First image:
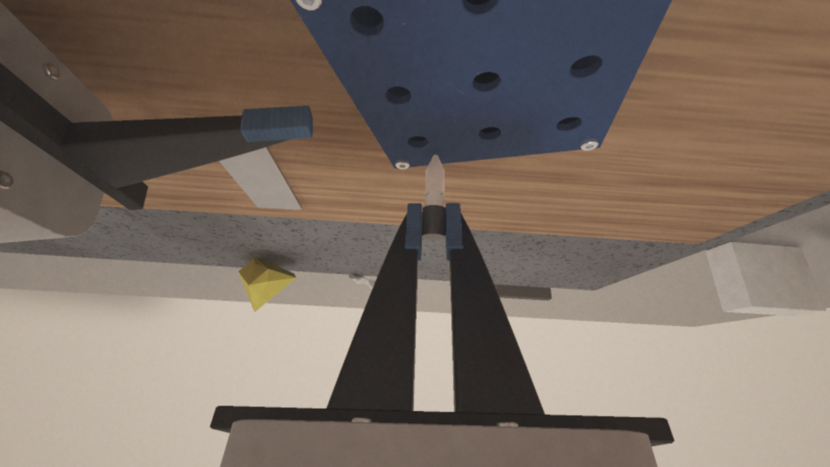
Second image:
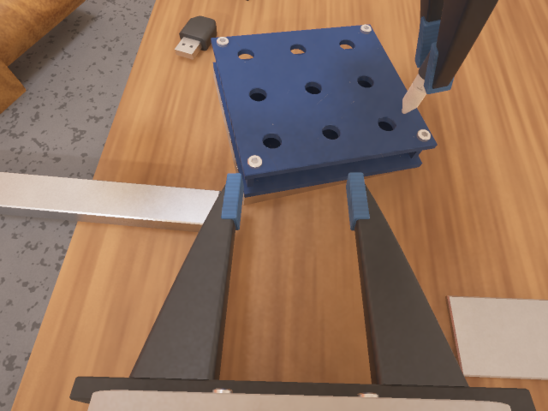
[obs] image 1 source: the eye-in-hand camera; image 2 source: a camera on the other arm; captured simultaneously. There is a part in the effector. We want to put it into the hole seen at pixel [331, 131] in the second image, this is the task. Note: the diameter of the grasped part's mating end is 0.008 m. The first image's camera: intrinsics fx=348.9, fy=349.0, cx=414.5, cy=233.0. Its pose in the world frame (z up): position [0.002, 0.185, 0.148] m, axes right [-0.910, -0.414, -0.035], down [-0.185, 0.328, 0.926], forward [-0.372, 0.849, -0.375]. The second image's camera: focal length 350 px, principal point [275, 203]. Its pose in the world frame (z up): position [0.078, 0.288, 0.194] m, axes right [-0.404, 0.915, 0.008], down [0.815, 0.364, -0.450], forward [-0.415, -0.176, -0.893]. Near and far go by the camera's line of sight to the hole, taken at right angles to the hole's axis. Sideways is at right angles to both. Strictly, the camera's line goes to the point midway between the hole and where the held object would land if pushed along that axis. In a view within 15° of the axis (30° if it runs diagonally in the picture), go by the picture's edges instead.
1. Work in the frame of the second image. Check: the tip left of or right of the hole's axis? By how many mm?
right, 27.3 mm
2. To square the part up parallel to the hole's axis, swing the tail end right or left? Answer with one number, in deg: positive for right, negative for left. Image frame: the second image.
-2
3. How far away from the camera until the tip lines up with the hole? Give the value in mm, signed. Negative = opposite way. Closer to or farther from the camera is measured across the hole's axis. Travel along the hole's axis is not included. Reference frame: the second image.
-30.1
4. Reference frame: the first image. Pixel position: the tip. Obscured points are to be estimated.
[435, 155]
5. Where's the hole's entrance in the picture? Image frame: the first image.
[398, 96]
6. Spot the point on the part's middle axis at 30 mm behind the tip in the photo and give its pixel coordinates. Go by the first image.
[433, 221]
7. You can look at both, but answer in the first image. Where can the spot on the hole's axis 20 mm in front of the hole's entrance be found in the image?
[396, 149]
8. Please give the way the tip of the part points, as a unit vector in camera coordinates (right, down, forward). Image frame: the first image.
[0.04, -0.96, 0.27]
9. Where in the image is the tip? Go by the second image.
[404, 112]
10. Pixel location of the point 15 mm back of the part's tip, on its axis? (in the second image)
[418, 90]
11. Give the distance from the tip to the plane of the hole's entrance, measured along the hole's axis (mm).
0.2 mm
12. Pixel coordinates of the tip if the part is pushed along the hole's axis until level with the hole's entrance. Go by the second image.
[403, 112]
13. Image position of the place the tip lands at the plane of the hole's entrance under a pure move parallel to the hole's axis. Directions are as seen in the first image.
[435, 155]
